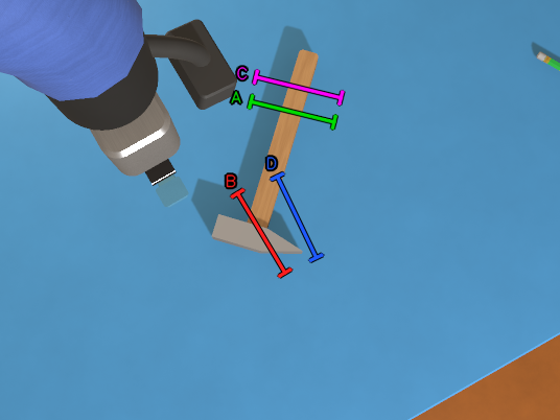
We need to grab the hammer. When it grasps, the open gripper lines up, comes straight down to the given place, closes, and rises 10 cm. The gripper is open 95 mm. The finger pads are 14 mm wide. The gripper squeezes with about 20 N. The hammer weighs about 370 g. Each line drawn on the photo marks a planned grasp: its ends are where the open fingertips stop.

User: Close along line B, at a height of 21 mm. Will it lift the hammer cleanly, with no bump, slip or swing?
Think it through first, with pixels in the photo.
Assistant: Open fingertips: [237, 193] and [285, 272]
Way in: clear.
The fingers overlap it by 3 mm from their tips.
Width at the pads: 39 mm
Once gripped, the pads press on it about 10° from head-on.
Weight: about 370 g
Center of mass: [254, 224], 19 mm horizontally from the middle of where it's gripped
The pads can hold that.
Answer: Yes
